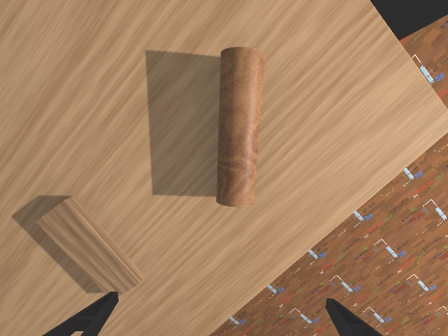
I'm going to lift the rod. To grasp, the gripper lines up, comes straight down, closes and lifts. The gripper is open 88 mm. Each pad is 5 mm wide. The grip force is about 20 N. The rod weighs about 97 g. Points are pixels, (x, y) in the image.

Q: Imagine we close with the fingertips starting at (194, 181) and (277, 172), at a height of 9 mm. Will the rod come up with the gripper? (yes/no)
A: yes
